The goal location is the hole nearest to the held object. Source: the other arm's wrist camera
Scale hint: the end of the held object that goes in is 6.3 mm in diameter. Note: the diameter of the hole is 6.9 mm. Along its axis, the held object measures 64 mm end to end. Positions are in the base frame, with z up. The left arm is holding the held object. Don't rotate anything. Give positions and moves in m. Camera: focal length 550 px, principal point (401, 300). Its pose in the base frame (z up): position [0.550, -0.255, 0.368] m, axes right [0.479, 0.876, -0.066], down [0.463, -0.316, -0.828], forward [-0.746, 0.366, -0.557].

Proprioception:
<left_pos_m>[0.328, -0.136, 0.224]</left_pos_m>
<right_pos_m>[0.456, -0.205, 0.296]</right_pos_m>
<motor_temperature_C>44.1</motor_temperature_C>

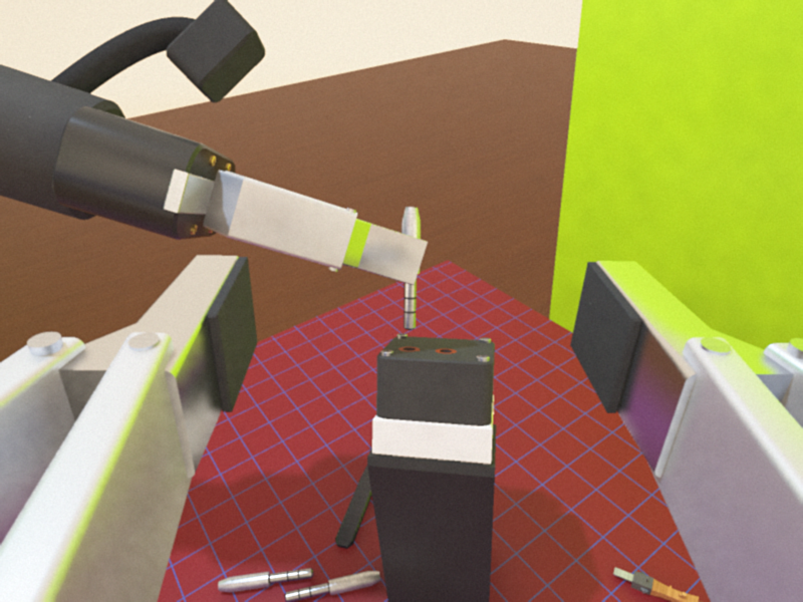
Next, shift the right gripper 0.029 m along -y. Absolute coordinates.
[0.456, -0.234, 0.296]
